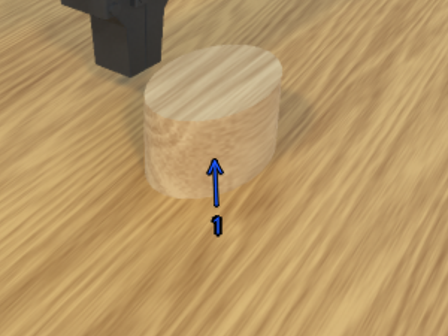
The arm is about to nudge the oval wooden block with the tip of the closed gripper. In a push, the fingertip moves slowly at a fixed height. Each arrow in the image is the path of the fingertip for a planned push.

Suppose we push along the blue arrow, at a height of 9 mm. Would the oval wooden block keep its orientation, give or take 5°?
Yes

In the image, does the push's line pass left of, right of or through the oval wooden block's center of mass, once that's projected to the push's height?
Through it

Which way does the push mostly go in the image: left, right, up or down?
up

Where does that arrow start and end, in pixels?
From (216, 205) to (214, 161)
